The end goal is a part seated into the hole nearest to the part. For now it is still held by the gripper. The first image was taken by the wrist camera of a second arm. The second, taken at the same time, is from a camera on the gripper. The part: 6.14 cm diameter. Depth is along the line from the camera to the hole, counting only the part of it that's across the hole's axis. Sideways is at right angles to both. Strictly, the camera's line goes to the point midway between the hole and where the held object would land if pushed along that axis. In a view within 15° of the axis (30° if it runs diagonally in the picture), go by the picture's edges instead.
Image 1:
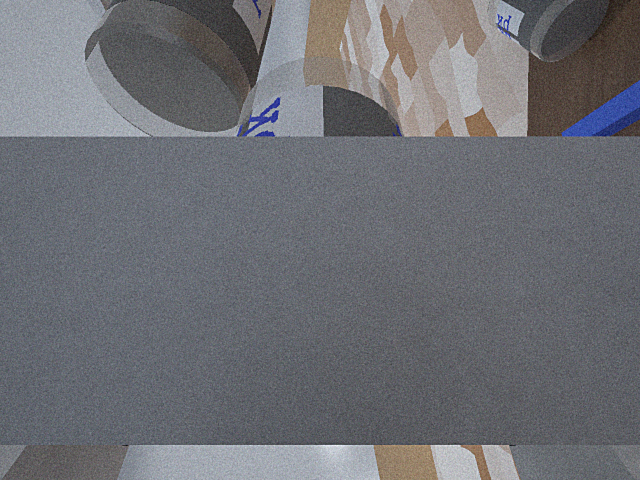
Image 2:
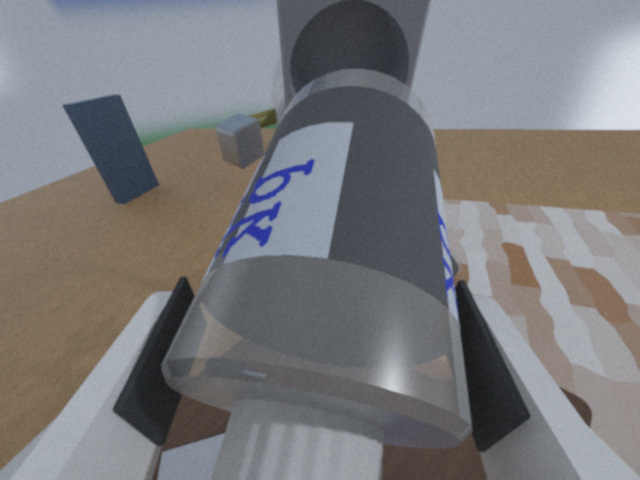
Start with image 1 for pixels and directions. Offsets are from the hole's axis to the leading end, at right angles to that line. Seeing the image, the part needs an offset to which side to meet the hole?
The left

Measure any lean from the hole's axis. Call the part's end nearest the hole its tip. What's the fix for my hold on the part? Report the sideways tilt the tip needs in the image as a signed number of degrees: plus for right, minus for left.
-4°

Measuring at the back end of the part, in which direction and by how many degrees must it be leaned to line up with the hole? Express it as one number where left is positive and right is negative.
-4°

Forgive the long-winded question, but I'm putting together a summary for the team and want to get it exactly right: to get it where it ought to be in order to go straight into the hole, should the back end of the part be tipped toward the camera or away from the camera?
Away

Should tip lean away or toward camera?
toward

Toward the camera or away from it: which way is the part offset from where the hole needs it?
Toward

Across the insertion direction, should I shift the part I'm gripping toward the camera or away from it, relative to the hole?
I should shift it away from the camera.

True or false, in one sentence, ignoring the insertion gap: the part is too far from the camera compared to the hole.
False, it is not too far from the camera.
